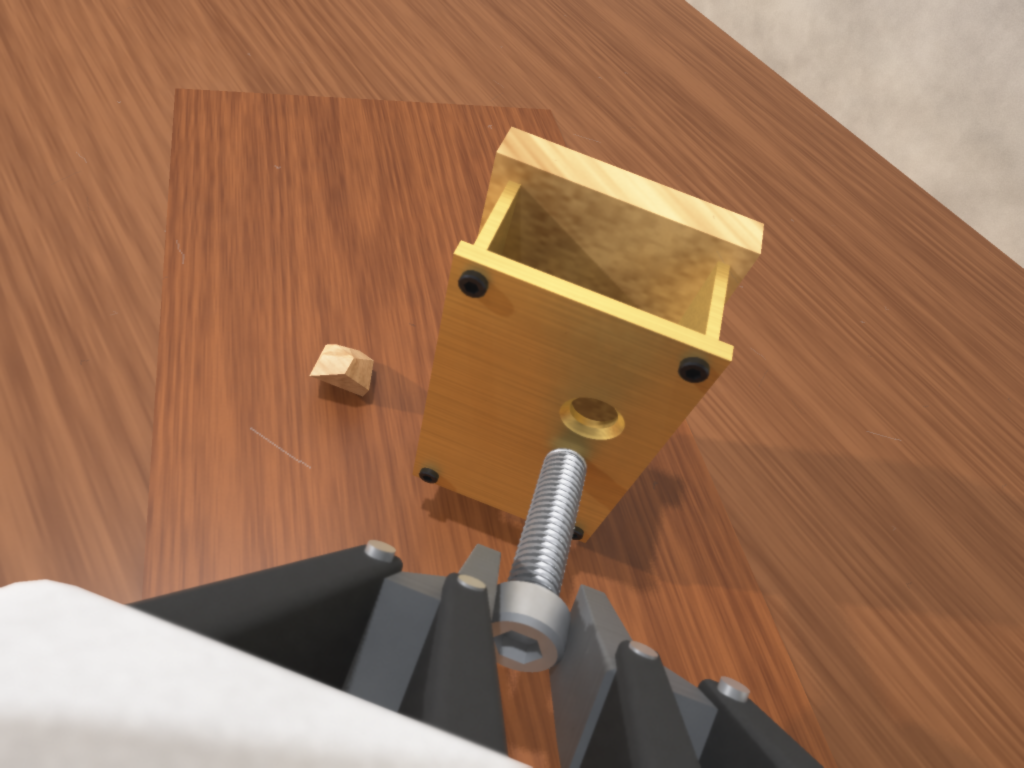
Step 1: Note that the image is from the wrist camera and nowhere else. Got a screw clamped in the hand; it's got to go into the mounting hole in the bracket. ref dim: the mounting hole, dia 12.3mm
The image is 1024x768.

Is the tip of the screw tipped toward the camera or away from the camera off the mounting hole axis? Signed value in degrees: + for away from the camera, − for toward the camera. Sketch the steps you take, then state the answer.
If it were straight, the screw would be seen about 58° from end-on
It's seen about 42° from end-on
Its back end leans 58 - 42 = 16° toward the camera, so its tip points away from the camera
So: +16

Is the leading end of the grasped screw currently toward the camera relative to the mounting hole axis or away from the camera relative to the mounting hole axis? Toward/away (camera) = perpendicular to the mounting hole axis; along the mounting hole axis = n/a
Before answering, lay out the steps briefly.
Tip at [565, 464], mounting hole at [591, 419]
Gap along the axis ≈ 1.7 mm
Pushed straight in, it lands at [567, 459]
Its miss has a component of 45.4 px away from the camera
Scale that way ≈ 2.19 px/mm
Offset = 45.4 / 2.19 = 20.7 mm
So: Away

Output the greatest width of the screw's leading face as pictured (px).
43 px

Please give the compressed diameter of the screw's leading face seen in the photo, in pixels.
32 px

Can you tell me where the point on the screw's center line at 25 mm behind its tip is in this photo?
[547, 532]

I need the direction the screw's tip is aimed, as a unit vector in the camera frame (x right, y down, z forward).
[0.23, -0.55, 0.80]

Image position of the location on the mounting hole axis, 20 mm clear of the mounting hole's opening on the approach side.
[571, 487]

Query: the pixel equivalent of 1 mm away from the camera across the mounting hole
2.4

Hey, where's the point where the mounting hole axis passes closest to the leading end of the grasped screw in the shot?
[590, 424]

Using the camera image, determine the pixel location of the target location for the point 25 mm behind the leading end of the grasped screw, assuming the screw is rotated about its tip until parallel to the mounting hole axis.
[540, 546]
